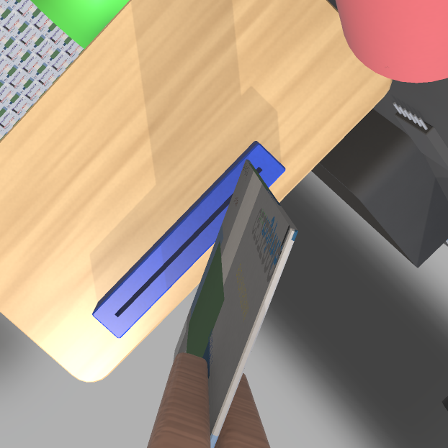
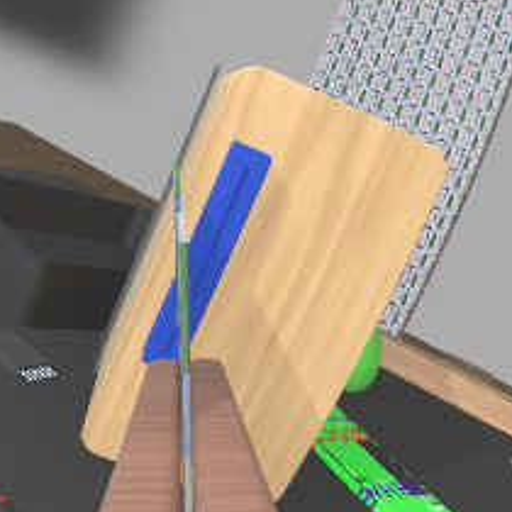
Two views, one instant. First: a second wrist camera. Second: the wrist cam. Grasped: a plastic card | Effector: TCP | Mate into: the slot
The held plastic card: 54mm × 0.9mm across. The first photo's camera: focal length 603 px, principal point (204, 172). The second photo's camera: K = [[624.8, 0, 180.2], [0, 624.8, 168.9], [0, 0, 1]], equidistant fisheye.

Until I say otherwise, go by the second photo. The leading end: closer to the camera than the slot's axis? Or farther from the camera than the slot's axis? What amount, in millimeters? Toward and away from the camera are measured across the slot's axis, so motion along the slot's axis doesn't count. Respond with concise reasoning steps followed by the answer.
The second photo: leading end at (177, 261), slot at (205, 264)
The first photo: leading end at (211, 256), slot at (187, 243)
Let g be the gap along the axis, d the offset away from the second photo's camera, and s the offset to the right in the second photo
s ≈ -7.0 mm
In the second photo it looks -1.9 mm out along the axis: 0.28 g + 0.96 d + 0.08 s = -1.9
In the first photo it looks 2.8 mm out along the axis: 0.24 g - 0.95 d - 0.19 s = 2.8
Solving: g = 0.3 mm, d = -1.5 mm
Answer: Closer, 1.5 mm
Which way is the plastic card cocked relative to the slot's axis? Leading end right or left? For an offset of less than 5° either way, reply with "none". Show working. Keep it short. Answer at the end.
Leading end at (177, 261)
50 mm back along its center line: (181, 339)
If it were straight, that would be at (177, 337)
The difference has a component of 4.5 px right
At about 5.69 px/mm, that's 4.5 / 5.69 = 0.8 mm
Its rear end leans asin(0.8 / 50) = 1° that way, so its leading end points left
Answer: none
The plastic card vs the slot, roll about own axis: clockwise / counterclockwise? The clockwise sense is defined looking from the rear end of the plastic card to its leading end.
Counterclockwise
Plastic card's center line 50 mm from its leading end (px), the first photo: (212, 327)
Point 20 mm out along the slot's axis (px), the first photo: (185, 264)
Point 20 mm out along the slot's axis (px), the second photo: (209, 289)
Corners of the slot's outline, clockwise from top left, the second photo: (244, 169), (248, 171), (168, 352), (163, 351)
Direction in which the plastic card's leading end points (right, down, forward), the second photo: [-0.02, -0.13, 0.99]
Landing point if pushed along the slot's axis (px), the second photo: (177, 261)
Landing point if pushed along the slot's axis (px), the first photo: (211, 256)
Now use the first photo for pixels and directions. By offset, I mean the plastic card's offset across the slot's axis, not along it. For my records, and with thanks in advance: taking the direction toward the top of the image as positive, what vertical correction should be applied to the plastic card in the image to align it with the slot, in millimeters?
+3.5 mm
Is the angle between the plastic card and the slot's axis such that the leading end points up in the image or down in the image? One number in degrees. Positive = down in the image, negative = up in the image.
1
